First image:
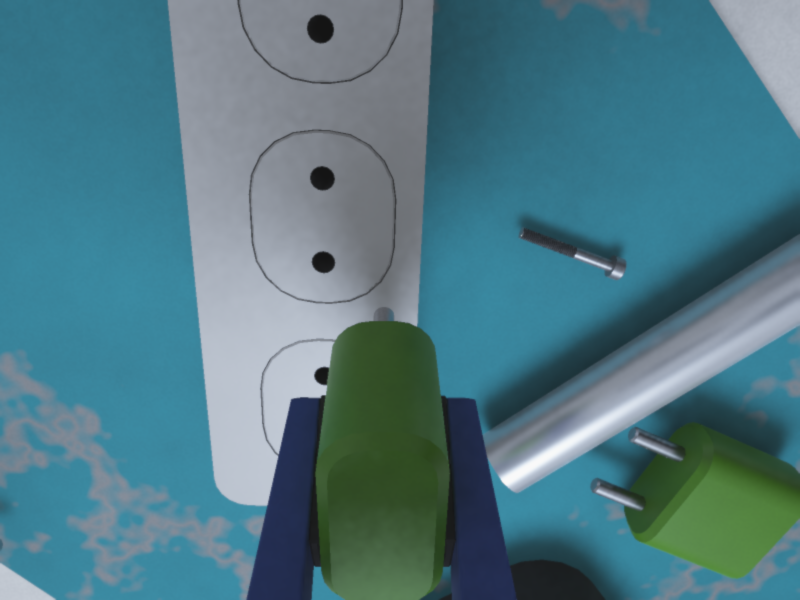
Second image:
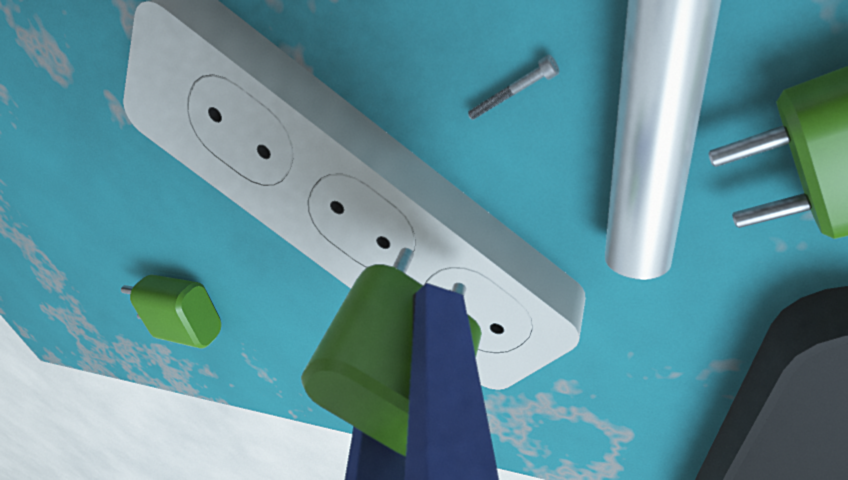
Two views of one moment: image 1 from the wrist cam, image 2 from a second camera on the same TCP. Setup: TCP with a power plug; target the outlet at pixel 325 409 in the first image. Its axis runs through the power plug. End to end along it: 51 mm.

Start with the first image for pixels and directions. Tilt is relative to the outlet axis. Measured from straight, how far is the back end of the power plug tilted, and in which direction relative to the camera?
4°, away from the camera

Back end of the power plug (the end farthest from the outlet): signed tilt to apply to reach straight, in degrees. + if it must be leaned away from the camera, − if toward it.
-4°

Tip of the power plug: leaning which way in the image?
Left

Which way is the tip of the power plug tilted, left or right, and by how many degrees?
Left, 2 degrees

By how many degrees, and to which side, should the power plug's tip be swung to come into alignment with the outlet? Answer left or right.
2 degrees, right

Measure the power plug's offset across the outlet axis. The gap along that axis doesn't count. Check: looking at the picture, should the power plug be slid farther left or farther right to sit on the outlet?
Farther left

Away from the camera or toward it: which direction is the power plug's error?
Toward the camera.
